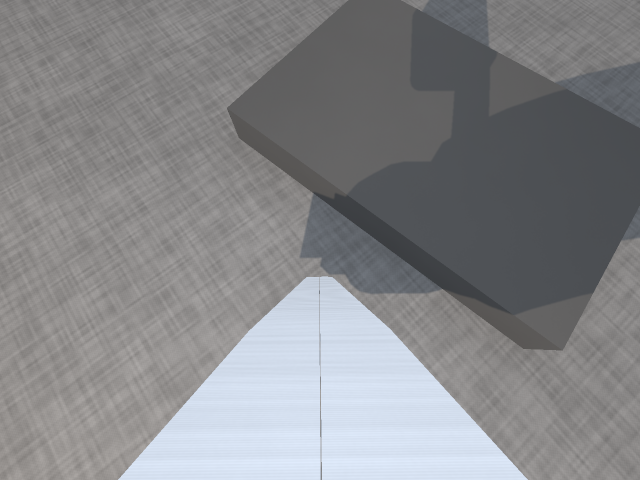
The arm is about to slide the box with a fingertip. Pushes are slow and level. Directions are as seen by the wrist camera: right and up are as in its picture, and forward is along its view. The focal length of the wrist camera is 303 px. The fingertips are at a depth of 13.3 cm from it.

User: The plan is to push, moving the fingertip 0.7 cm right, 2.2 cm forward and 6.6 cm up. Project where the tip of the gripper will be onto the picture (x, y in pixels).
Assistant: (333, 145)

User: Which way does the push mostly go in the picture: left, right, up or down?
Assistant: up

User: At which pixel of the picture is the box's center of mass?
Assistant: (435, 141)

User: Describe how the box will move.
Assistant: It slides, and turns clockwise by about 15° (seen from above).

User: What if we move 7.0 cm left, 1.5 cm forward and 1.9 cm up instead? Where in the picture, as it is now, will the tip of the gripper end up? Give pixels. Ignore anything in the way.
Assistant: (175, 236)

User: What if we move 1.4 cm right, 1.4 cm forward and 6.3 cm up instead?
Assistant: (347, 145)

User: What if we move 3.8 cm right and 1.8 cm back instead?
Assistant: (419, 286)

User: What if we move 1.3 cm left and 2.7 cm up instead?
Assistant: (289, 217)
